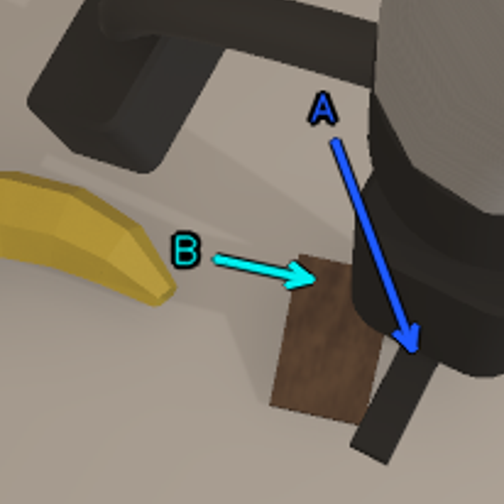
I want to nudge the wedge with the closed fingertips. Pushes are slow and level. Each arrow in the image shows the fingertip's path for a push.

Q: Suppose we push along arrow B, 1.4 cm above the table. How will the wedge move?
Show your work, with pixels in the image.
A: The push goes from (217, 259) to (309, 279).
In the image, it goes mostly right.
The center of mass is at (335, 327). Projected to the push's height, it's at (336, 322).
The push's line passes above the center of mass.
Pushing right, above the center of mass, turns it clockwise.
Answer: It slides, and turns clockwise by about 20° (seen from above).
